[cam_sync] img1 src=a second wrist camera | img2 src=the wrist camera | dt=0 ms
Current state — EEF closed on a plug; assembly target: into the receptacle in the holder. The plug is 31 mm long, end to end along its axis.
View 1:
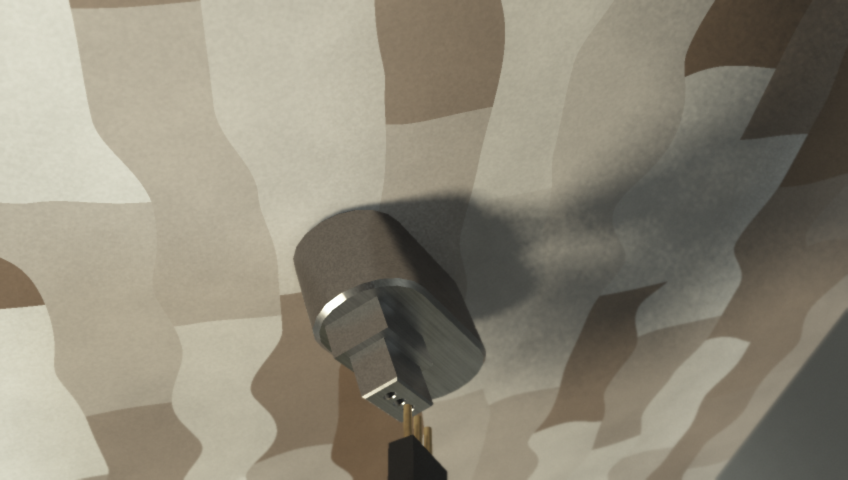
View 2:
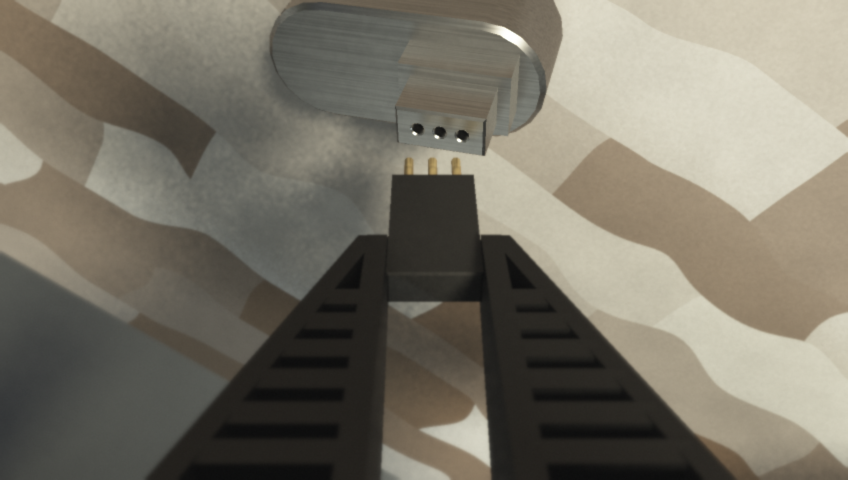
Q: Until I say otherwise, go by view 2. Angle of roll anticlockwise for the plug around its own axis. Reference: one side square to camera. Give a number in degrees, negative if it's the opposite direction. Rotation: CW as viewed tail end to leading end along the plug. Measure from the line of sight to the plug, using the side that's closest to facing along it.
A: -1
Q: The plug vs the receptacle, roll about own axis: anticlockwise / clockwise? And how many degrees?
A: 0°
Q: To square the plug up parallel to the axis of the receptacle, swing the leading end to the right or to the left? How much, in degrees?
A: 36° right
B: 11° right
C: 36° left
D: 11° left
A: B
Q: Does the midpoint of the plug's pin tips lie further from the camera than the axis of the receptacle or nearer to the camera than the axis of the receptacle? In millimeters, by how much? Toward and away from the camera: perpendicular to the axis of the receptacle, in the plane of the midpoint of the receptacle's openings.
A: 2.1 mm further
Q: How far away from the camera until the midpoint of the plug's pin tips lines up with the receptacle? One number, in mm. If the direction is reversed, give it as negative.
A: -2.1
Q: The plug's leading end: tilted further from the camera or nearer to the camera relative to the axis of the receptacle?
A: Further
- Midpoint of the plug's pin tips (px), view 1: [417, 417]
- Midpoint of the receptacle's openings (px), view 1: [399, 402]
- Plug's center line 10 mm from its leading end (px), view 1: [418, 468]
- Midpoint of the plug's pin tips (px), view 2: [432, 161]
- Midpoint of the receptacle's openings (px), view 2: [439, 132]
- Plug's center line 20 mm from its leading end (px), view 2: [433, 236]
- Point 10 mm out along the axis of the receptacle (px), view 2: [421, 174]
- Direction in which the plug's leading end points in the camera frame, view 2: [0.00, -0.57, 0.82]
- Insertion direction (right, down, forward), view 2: [0.27, -0.69, 0.68]
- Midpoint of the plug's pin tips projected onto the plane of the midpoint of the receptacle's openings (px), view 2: [439, 144]
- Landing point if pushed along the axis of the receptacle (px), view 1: [410, 396]
